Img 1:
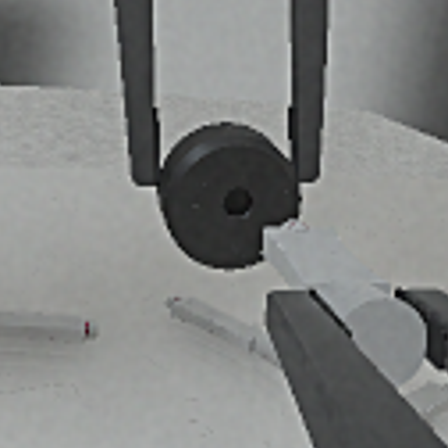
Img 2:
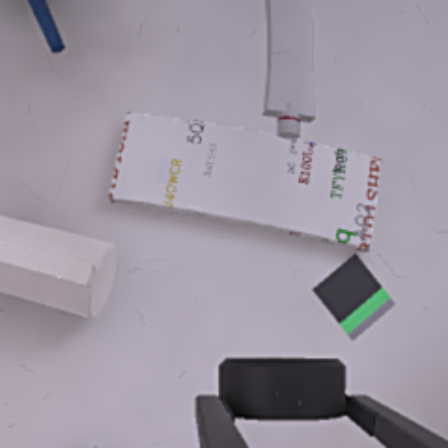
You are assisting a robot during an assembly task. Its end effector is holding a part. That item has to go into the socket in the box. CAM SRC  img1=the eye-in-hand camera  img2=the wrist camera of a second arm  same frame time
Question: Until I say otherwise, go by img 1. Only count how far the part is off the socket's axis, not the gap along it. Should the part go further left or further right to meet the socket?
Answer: right
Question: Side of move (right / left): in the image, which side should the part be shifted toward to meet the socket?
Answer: Right
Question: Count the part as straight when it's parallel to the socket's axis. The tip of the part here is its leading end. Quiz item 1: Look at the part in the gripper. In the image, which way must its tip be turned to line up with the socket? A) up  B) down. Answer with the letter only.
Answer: A
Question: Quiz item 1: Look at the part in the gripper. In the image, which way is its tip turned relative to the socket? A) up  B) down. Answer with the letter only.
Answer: B
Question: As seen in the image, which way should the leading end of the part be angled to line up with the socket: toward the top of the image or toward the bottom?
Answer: top
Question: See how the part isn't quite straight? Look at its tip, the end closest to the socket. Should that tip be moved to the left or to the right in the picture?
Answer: Left
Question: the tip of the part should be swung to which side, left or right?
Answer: left
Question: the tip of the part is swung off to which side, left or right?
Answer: right
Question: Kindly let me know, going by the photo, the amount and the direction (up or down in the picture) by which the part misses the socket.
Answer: Up, 12.9 mm
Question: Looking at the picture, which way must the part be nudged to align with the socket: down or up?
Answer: Down
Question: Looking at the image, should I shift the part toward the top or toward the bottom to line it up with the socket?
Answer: Shift it toward the bottom of the image.
